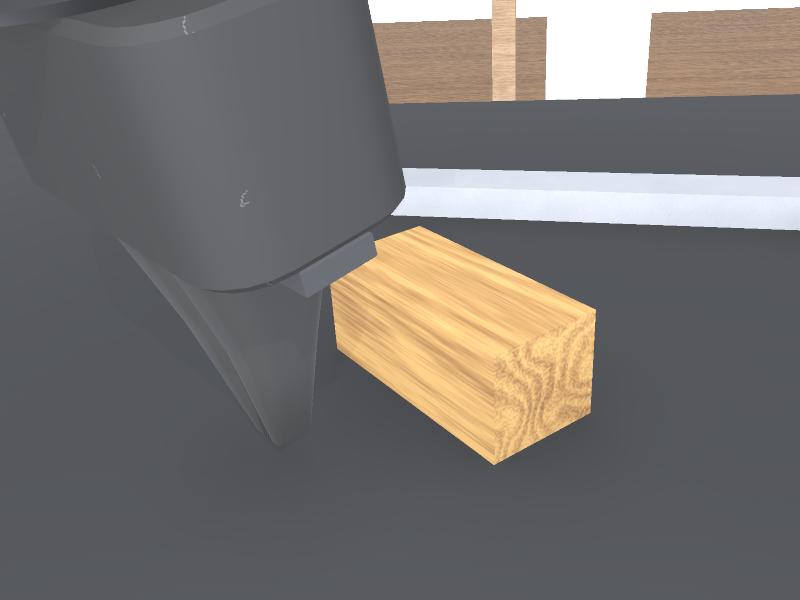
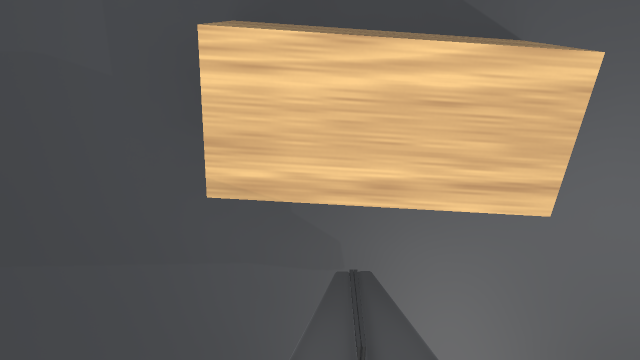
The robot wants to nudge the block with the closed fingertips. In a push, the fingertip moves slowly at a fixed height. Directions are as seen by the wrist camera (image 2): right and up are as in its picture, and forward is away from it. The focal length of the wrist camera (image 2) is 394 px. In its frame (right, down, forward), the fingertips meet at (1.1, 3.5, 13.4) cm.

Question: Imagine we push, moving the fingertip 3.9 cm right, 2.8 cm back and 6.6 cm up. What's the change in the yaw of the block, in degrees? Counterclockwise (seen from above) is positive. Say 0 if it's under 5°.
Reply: 41

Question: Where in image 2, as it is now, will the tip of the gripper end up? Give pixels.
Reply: (504, 65)

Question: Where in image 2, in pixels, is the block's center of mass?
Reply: (379, 111)

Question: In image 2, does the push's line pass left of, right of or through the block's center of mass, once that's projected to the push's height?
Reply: Right of it
